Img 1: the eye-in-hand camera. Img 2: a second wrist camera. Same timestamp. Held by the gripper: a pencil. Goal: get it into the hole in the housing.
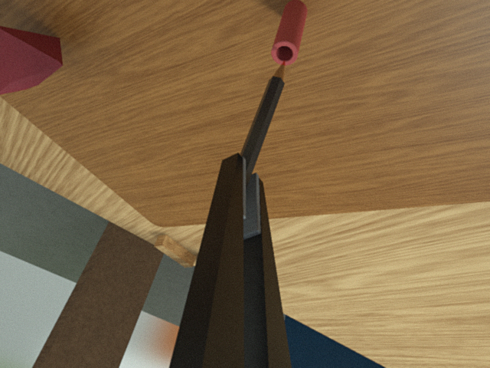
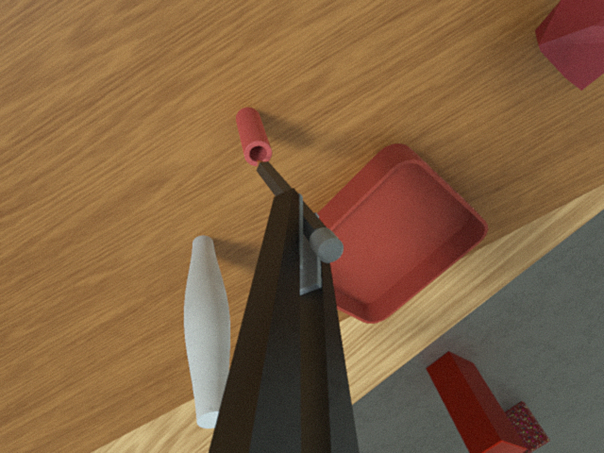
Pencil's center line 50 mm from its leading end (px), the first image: (253,144)
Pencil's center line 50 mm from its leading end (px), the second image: (288,198)
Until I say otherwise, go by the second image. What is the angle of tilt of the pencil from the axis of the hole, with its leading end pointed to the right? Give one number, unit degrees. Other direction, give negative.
-8
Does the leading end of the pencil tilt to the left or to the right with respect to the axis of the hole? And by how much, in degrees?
Left, 8°
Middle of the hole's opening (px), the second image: (258,154)
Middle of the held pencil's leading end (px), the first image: (284,61)
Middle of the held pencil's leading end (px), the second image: (257,160)
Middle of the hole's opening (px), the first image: (284,54)
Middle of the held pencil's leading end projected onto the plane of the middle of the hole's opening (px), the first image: (286,54)
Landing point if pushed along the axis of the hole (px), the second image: (256,154)
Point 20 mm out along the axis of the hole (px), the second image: (264,175)
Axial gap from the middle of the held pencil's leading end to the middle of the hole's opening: 6.3 mm
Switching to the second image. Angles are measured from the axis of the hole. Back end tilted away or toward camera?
toward
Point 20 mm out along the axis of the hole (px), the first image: (277,78)
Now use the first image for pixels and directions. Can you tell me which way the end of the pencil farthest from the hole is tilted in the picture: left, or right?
Left
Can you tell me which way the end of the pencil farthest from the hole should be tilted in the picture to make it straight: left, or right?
Right
